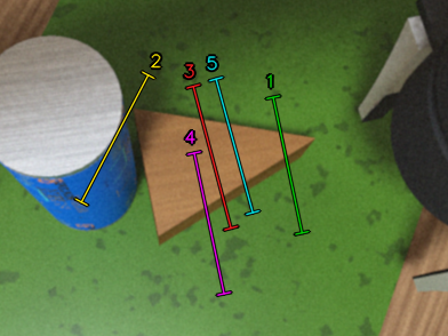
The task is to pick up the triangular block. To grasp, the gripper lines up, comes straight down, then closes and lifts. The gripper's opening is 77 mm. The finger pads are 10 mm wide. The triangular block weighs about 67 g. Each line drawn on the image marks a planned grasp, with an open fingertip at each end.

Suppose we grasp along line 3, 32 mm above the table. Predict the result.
It's held firmly, and lifts cleanly.
